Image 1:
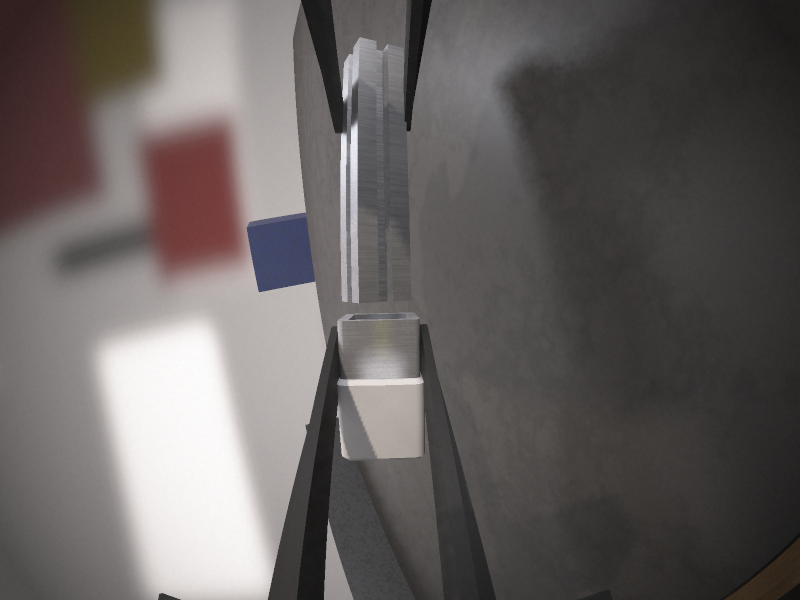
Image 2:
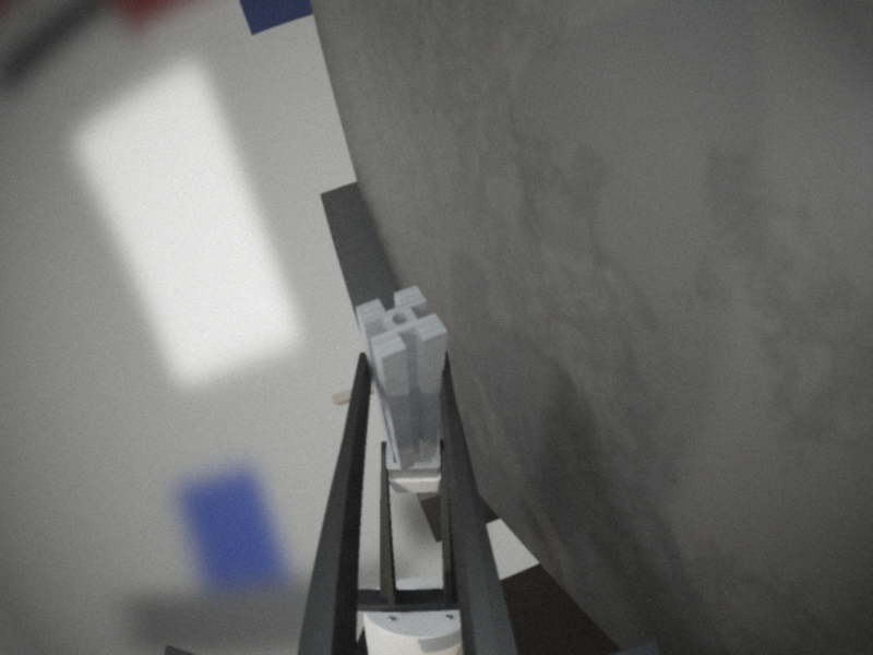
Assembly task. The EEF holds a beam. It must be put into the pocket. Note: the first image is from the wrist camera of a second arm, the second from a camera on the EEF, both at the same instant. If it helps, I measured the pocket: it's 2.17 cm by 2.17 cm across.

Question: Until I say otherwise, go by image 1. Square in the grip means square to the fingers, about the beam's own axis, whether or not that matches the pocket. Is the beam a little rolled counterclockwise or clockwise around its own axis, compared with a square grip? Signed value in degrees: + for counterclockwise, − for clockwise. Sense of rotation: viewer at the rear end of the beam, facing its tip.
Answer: +25
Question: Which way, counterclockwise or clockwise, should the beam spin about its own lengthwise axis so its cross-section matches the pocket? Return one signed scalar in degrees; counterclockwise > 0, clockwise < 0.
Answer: -25
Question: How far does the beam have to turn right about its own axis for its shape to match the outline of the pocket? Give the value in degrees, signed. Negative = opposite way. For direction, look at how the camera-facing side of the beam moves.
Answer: -25
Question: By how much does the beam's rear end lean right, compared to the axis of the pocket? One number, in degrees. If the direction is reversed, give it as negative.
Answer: 0
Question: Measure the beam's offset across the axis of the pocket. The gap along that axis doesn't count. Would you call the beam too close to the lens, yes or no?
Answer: Yes
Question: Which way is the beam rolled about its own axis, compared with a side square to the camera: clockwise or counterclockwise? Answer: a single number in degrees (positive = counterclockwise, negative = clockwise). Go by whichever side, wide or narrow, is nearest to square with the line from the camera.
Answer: +22
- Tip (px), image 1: (375, 301)
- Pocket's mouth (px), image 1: (379, 316)
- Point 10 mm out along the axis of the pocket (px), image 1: (378, 290)
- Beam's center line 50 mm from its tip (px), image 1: (372, 171)
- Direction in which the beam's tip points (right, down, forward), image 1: [0.02, 1.00, 0.04]
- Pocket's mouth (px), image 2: (412, 443)
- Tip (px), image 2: (410, 447)
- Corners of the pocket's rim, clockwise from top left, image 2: (393, 426), (431, 425), (433, 461), (393, 462)
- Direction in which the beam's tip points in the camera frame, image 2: [-0.03, 0.62, 0.79]
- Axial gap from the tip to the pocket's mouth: 6.2 mm
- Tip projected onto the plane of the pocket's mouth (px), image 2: (410, 451)
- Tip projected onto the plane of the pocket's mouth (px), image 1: (375, 317)
